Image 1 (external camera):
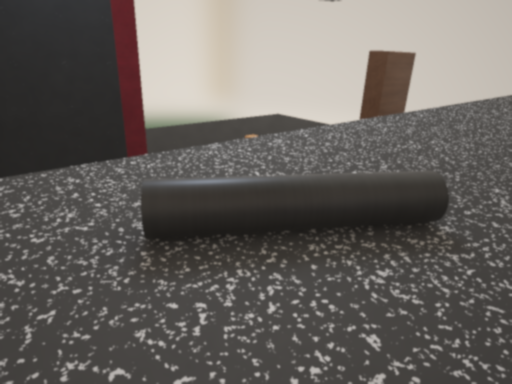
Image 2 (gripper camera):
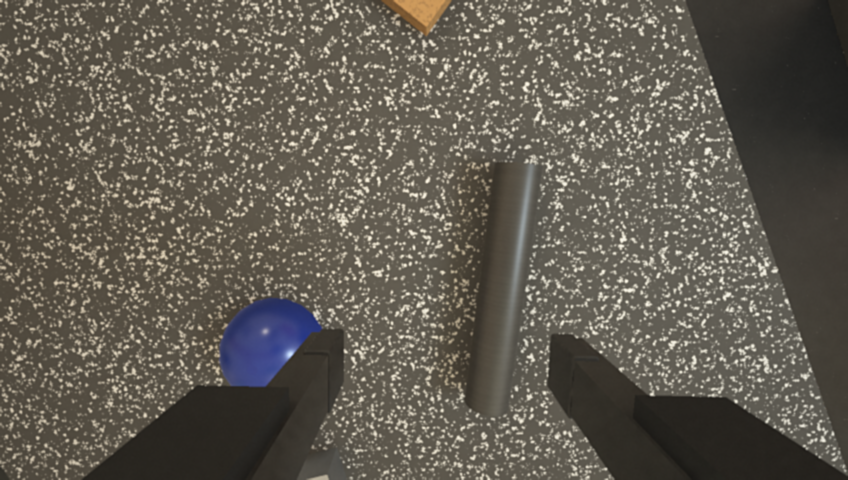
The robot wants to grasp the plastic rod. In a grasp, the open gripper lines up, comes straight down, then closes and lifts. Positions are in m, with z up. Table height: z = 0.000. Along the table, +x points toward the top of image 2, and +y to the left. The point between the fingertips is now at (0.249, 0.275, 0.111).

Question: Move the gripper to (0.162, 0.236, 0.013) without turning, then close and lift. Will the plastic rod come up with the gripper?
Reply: No

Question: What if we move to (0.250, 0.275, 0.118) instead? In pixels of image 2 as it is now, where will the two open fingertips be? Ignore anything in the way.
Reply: (340, 363) and (555, 368)

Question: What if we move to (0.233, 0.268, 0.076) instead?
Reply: (376, 356) and (536, 360)
